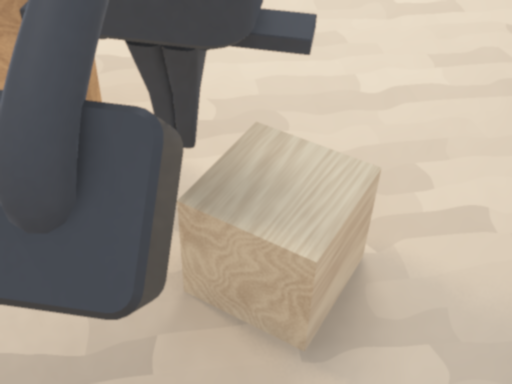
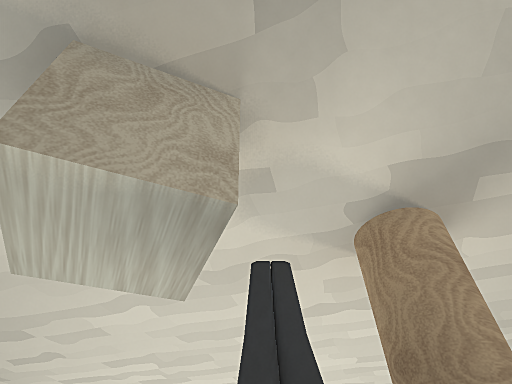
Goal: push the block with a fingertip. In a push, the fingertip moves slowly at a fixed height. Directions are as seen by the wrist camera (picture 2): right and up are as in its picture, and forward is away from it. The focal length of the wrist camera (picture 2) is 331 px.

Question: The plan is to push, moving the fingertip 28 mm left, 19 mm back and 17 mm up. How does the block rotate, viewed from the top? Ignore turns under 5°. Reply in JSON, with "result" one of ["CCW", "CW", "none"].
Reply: {"result": "CCW"}

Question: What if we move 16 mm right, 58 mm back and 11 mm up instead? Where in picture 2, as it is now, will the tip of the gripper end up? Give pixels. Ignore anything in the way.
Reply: (371, 270)

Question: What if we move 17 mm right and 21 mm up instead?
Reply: (316, 203)
